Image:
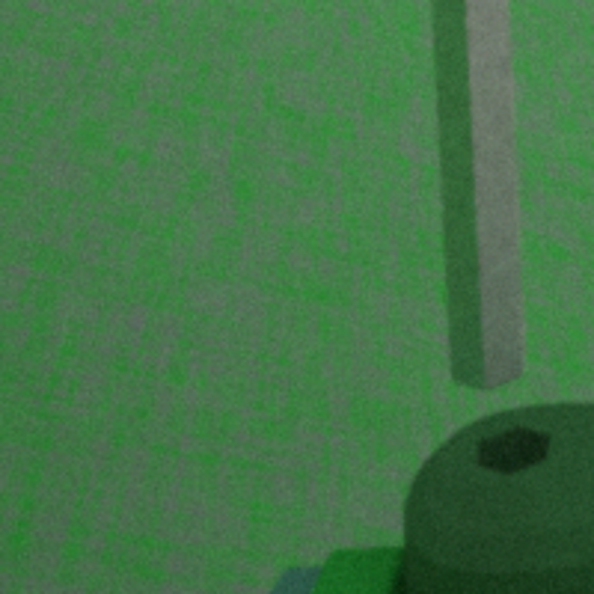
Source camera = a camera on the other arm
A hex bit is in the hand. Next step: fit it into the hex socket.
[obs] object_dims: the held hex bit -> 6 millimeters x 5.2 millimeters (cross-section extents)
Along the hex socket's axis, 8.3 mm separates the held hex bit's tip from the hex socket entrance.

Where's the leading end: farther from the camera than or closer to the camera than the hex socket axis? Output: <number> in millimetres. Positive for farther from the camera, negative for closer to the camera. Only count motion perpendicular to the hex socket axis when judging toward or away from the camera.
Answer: -3
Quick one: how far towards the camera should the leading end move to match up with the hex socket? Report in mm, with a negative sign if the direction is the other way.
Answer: -3
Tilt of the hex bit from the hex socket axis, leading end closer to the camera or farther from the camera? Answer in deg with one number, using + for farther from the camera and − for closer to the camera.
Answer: 0.8
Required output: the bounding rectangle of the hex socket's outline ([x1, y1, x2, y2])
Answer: [475, 427, 550, 473]
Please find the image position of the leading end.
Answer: [489, 370]
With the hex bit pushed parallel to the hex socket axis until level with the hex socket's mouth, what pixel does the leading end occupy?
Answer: [495, 479]
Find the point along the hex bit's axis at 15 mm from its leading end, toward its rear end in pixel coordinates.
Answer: [479, 172]
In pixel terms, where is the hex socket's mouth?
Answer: [513, 450]
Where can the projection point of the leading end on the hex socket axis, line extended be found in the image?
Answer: [507, 345]
